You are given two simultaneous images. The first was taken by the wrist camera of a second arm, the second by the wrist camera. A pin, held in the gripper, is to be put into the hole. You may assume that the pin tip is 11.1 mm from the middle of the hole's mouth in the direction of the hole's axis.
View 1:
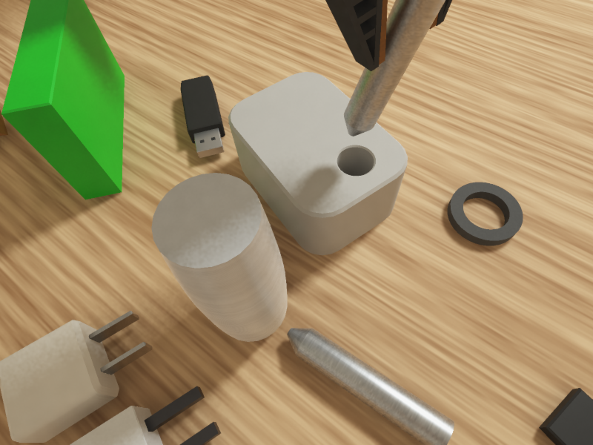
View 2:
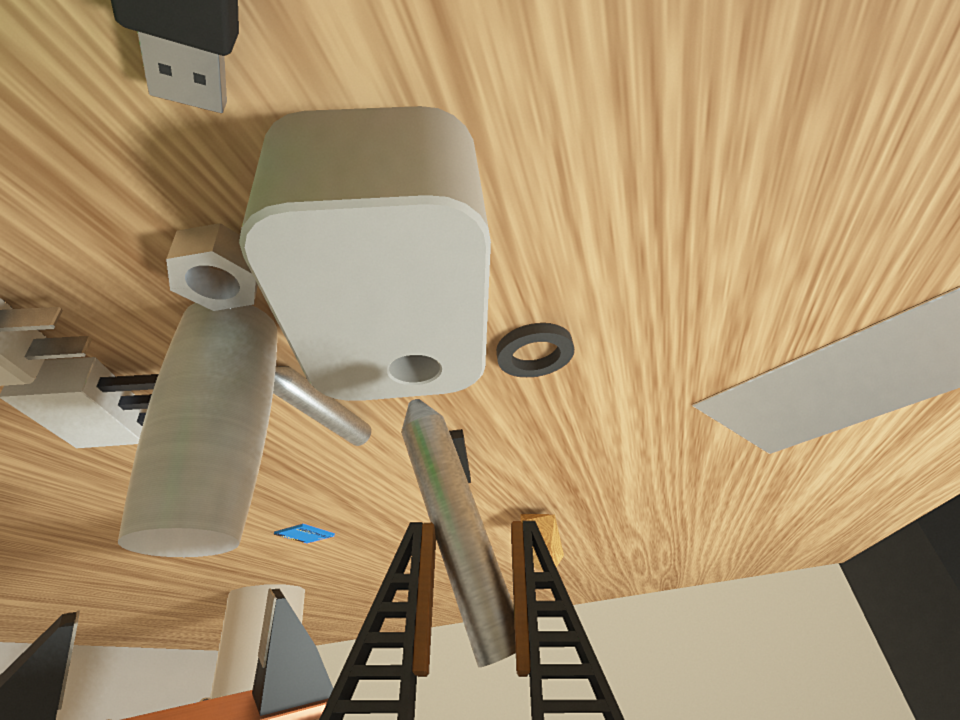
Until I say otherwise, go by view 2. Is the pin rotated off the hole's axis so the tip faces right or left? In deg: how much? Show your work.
Tip at (414, 401)
50 mm back along its center line: (490, 619)
If it were straight, that would be at (422, 636)
The difference has a component of 71.2 px right
At about 5.19 px/mm, that's 71.2 / 5.19 = 13.7 mm
Its back end leans asin(13.7 / 50) = 16° that way, so its tip points left
Answer: left, 16°

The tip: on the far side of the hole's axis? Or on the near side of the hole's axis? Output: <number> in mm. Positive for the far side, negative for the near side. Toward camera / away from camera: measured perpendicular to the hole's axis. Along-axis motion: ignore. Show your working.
View 2: tip at (414, 401), hole at (414, 370)
View 1: tip at (352, 133), hole at (355, 160)
Let g be the gap along the axis, d the offset away from view 2's camera, and s the offset to the right in view 2
s ≈ -0.3 mm
In view 2 it looks 7.5 mm out along the axis: 0.83 g + 0.55 d = 7.5
In view 1 it looks 8.8 mm out along the axis: 0.64 g - 0.59 d + 0.5 s = 8.8
Solving: g = 11.1 mm, d = -3.1 mm
Answer: -3.1

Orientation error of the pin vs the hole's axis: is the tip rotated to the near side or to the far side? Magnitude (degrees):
near side, 7°
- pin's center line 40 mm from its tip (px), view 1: (410, 18)
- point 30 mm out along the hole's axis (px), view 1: (364, 93)
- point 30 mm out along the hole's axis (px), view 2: (418, 481)
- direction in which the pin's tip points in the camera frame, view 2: [-0.36, -0.84, 0.41]
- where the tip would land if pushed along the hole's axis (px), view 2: (413, 363)
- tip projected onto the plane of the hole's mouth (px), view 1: (349, 154)
